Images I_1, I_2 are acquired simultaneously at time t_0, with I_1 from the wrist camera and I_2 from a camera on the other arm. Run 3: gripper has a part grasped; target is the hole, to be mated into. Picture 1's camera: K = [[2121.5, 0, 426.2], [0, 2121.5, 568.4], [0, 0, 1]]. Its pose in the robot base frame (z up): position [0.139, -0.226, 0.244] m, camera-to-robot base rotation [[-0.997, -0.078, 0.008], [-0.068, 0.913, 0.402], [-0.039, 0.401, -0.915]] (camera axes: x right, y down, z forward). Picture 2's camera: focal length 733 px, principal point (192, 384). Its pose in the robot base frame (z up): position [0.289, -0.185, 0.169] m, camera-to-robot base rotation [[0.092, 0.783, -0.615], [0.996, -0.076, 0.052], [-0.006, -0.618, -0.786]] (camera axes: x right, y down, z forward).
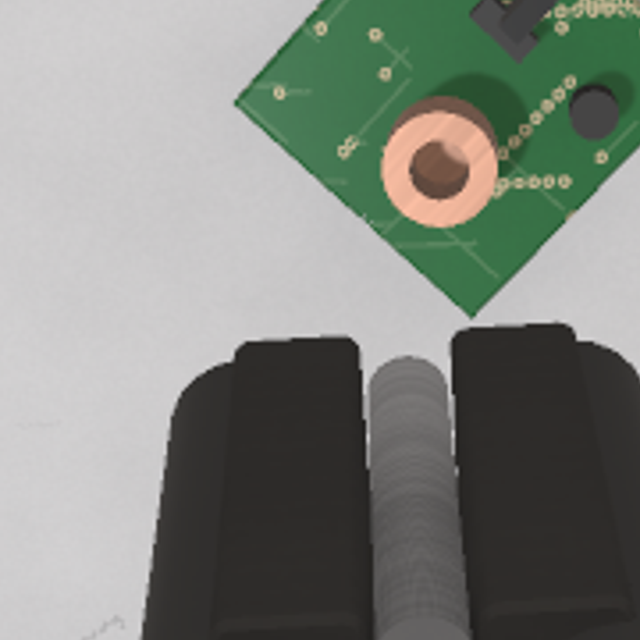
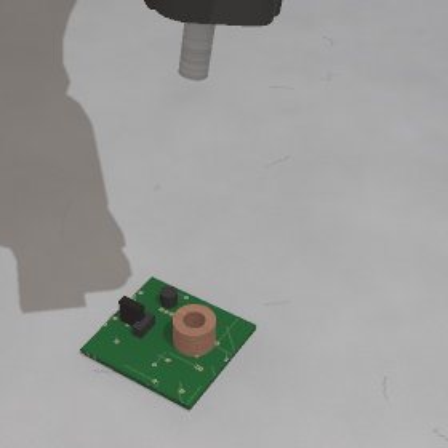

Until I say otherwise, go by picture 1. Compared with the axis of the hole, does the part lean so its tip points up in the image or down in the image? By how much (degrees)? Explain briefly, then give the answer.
Tip at (407, 392)
30 mm back along its center line: (420, 604)
If it were straight, that would be at (386, 542)
The difference has a component of 63.6 px down in the image
At about 14.04 px/mm, that's 63.6 / 14.04 = 4.5 mm
Its tail end leans asin(4.5 / 30) = 9° that way, so its tip points up in the image
So: Up, 9°

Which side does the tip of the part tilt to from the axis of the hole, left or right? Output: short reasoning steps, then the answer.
Tip at (407, 392)
30 mm back along its center line: (420, 604)
If it were straight, that would be at (386, 542)
The difference has a component of 34.2 px right
At about 15.32 px/mm, that's 34.2 / 15.32 = 2.2 mm
Its tail end leans asin(2.2 / 30) = 4° that way, so its tip points left
So: Left

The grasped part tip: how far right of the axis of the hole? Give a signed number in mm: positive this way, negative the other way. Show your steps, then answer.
Tip at (407, 392), hole at (439, 170)
Gap along the axis ≈ 75.4 mm
Pushed straight in, it lands at (440, 170)
Its miss has a component of 0.5 px right
Scale that way ≈ 9.07 px/mm
Offset = 0.5 / 9.07 = 0.1 mm
So: 0.1
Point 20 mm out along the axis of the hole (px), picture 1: (433, 215)
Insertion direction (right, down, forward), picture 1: [0.04, -0.40, 0.92]
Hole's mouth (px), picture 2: (194, 319)
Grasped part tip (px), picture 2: (193, 73)
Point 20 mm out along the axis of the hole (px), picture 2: (194, 268)
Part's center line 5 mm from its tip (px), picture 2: (196, 49)
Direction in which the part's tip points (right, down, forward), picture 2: [-0.13, 0.69, 0.72]
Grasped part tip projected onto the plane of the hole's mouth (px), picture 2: (194, 319)
